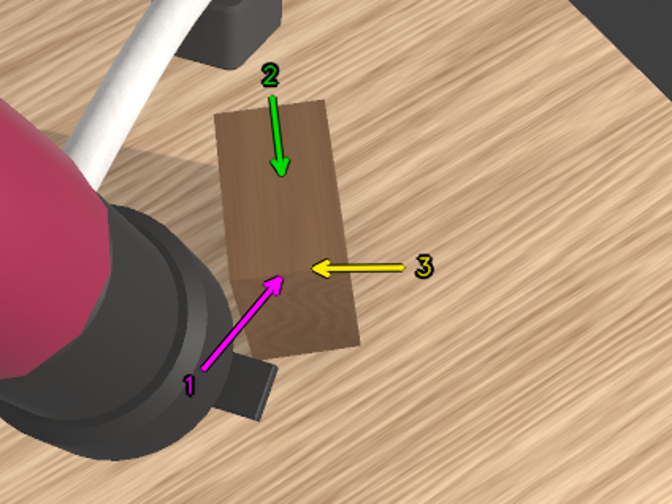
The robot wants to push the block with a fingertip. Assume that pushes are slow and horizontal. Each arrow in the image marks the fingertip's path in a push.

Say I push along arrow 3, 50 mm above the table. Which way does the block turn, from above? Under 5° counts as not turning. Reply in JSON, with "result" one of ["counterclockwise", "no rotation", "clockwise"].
{"result": "clockwise"}
